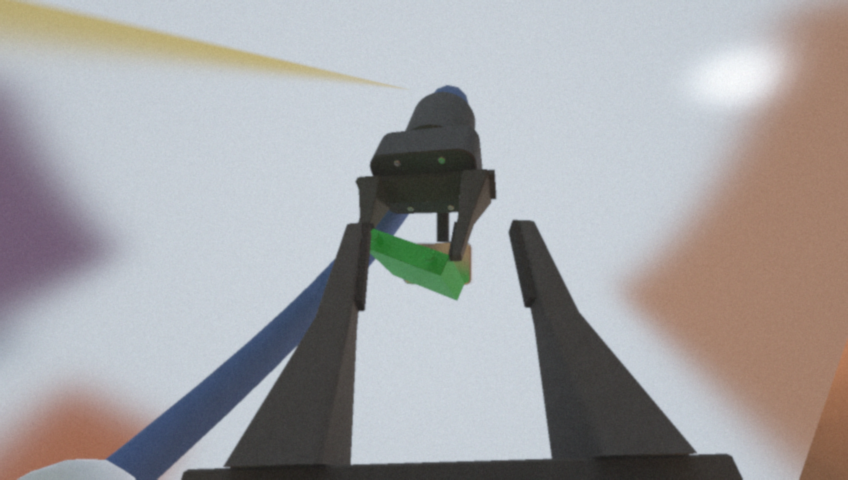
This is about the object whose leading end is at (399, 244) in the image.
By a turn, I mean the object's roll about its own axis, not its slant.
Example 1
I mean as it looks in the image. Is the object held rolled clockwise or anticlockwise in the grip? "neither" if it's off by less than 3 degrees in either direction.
clockwise
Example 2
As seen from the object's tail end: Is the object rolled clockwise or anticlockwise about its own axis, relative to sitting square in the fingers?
anticlockwise
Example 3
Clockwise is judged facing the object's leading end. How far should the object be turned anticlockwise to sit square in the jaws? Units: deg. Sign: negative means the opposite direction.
19
